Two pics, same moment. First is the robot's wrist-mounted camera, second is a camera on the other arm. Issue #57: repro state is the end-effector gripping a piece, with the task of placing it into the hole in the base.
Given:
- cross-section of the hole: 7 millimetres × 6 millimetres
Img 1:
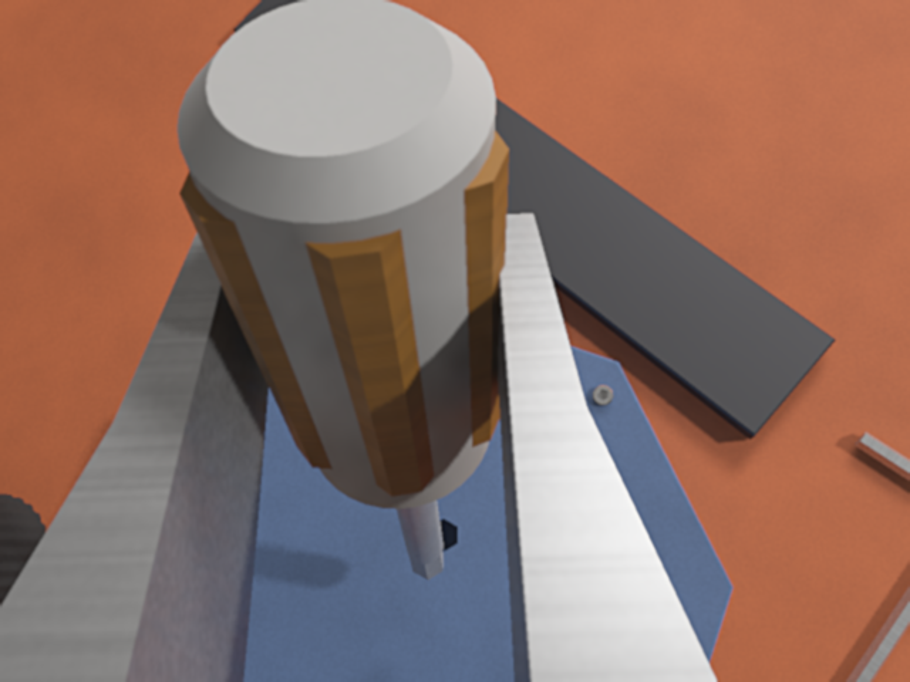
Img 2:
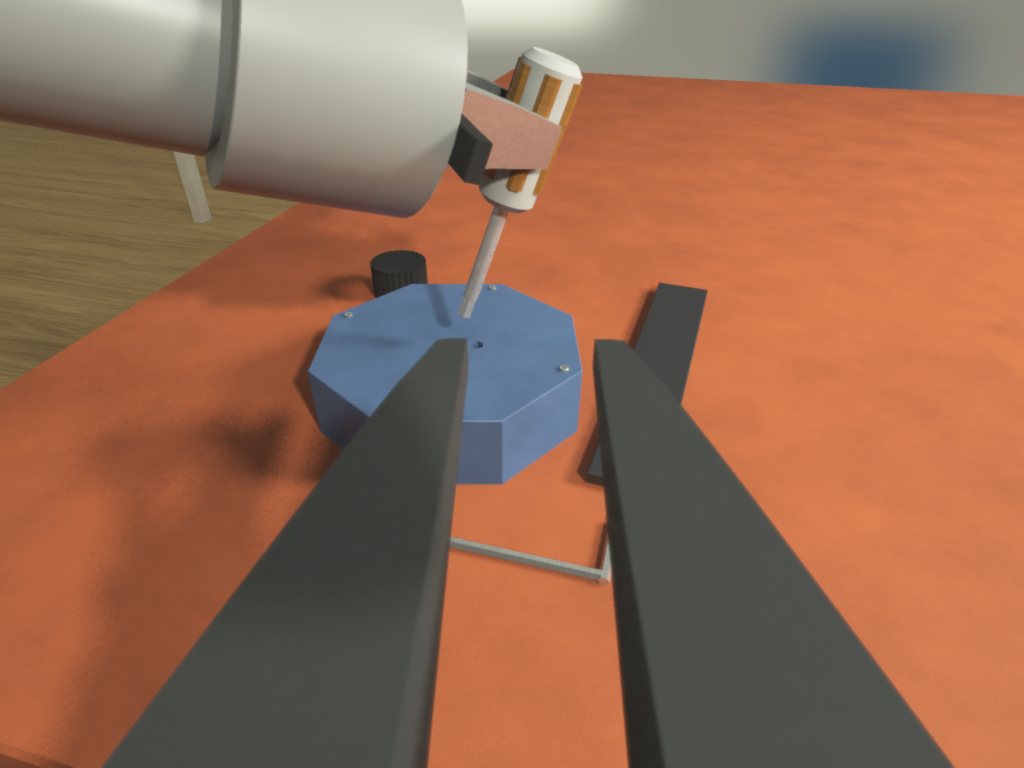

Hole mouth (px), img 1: (443, 535)
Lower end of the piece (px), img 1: (428, 563)
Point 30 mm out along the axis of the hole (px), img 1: (414, 531)
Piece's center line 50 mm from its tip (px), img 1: (405, 448)
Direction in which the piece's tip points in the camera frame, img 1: [0.04, 0.55, 0.84]
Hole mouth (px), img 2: (476, 344)
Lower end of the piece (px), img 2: (463, 315)
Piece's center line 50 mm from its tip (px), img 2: (499, 213)
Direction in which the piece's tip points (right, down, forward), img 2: [-0.34, 0.78, 0.53]
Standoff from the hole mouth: 17 mm
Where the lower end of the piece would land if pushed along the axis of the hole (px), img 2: (465, 347)
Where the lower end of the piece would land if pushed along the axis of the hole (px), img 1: (443, 562)
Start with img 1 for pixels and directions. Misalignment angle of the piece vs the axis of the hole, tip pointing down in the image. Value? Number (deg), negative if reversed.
18
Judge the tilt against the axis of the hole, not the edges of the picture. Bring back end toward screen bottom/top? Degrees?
Toward screen bottom, 18°
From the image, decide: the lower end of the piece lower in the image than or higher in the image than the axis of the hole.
Lower
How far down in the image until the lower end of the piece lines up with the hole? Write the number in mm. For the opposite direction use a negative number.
-6
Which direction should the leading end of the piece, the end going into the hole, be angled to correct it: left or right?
right
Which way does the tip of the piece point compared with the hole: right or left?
Left
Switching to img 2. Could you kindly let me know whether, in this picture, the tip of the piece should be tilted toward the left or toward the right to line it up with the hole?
The tip should be tilted toward the right.
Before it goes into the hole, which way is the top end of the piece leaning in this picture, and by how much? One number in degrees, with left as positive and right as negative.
-19°
